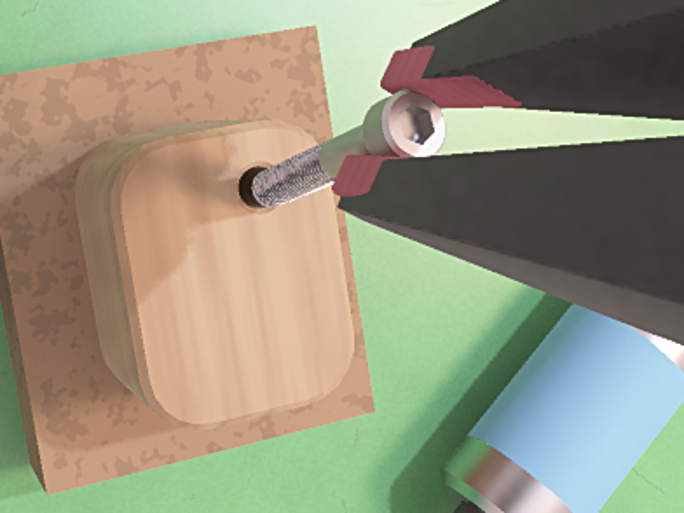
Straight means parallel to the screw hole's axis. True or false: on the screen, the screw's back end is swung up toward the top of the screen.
True
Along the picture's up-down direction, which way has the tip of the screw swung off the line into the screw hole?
Downward
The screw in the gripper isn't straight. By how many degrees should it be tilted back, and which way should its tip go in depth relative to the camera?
4°, tip away from the camera
